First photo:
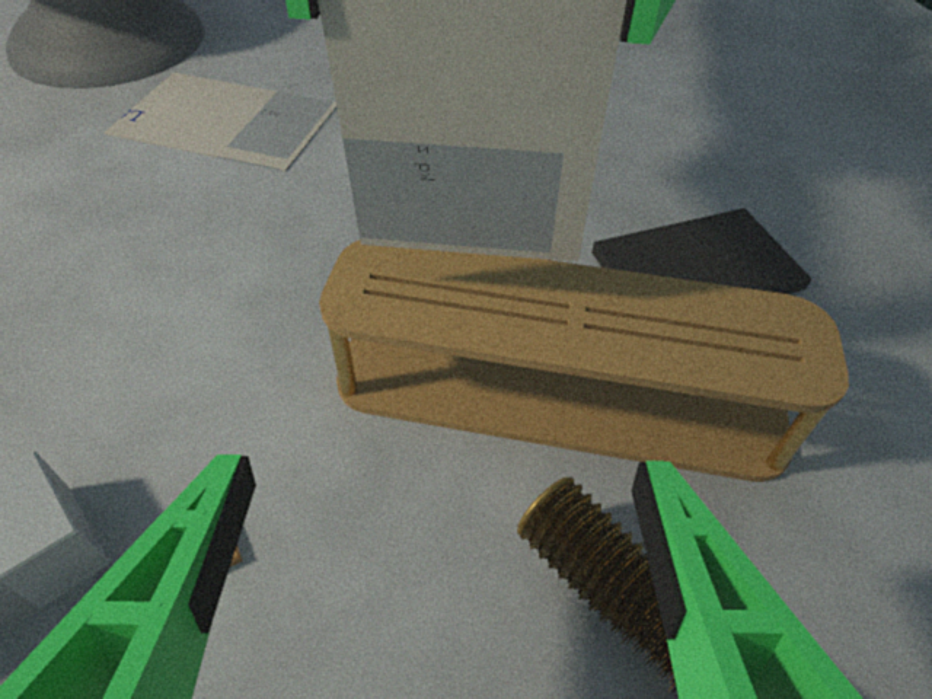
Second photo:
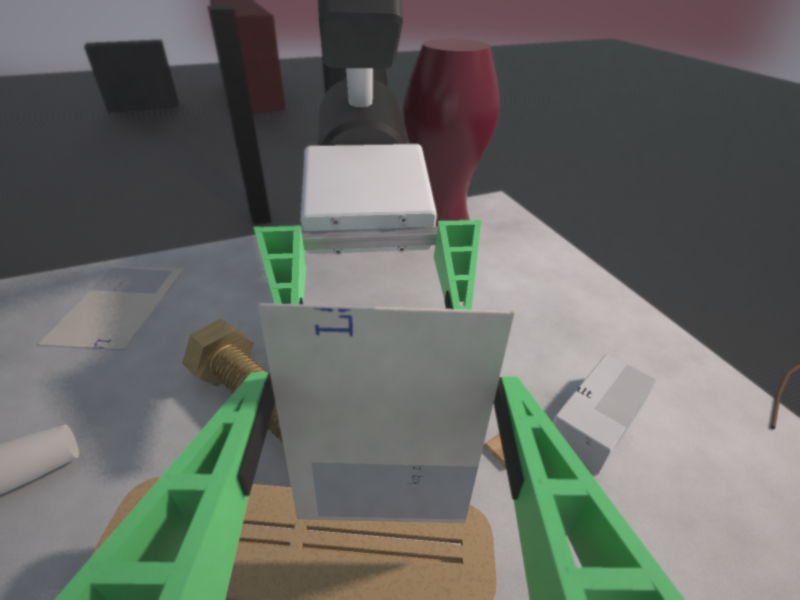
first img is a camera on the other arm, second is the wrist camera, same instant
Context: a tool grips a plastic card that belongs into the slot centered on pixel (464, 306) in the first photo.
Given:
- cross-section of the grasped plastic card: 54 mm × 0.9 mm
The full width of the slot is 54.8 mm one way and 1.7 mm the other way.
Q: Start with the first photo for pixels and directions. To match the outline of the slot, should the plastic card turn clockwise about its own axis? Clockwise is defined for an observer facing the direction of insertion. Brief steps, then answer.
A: Across its tip, its midline runs from (366, 244) to (572, 260)
Matched to the slot, that would run from (368, 238) to (572, 266)
So it's rolled about 4° anticlockwise
Answer: yes
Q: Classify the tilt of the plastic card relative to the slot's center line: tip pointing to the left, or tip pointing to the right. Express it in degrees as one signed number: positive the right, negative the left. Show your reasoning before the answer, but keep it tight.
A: Tip at (468, 252)
50 mm back along its center line: (468, 59)
If it were straight, that would be at (474, 54)
The difference has a component of 5.9 px to the left
At about 5.3 px/mm, that's 5.9 / 5.3 = 1.1 mm
Its top leans asin(1.1 / 50) = 1° that way, so its tip points to the right
Answer: 1
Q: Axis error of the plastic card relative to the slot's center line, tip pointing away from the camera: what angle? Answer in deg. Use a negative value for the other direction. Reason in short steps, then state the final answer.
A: If it were straight, the plastic card would be seen about 48° from end-on
It's seen about 46° from end-on
Its top leans 48 - 46 = 2° nearer to the camera, so its tip points further from the camera
Answer: 2
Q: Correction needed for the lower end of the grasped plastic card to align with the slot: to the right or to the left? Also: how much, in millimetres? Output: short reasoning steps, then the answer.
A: Tip at (468, 252), slot at (464, 306)
Gap along the axis ≈ 16.6 mm
Pushed straight in, it lands at (467, 298)
Its miss has a component of 2.6 px to the right
Scale that way ≈ 3.77 px/mm
Offset = 2.6 / 3.77 = 0.7 mm
Answer: 0.7 mm left
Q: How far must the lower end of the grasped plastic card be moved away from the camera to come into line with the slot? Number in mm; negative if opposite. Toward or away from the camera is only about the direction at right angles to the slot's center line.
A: -2.8
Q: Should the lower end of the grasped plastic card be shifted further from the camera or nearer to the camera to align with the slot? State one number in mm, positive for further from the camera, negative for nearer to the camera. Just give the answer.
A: -2.8
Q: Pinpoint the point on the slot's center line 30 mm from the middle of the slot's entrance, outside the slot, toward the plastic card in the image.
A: (466, 216)
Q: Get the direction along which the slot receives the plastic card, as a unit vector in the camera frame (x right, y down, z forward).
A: [-0.02, 0.64, 0.77]
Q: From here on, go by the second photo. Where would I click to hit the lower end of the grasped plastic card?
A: (381, 520)
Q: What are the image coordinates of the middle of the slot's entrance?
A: (383, 535)
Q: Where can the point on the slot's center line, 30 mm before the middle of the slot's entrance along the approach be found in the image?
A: (382, 490)
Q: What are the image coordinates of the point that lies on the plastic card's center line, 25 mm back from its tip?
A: (382, 475)
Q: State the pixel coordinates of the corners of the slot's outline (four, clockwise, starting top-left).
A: (308, 525), (460, 539), (460, 544), (307, 530)
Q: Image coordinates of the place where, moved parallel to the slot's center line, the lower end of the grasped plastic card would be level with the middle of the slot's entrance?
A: (381, 543)
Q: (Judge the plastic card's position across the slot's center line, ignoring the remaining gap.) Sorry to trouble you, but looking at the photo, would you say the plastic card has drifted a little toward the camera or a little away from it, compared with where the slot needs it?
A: toward
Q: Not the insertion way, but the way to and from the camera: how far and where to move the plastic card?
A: 2.8 mm farther from the camera
